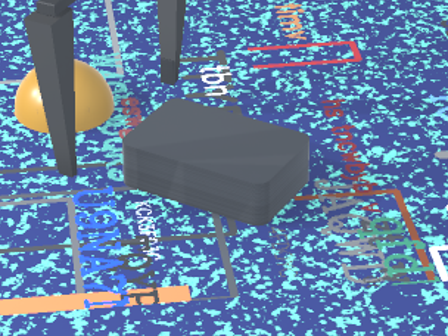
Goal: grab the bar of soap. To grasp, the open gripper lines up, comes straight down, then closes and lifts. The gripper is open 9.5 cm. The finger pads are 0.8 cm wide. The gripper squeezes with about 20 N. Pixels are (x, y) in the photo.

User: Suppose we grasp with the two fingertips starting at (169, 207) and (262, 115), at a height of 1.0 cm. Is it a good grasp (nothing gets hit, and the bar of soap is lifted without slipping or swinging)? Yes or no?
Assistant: Yes
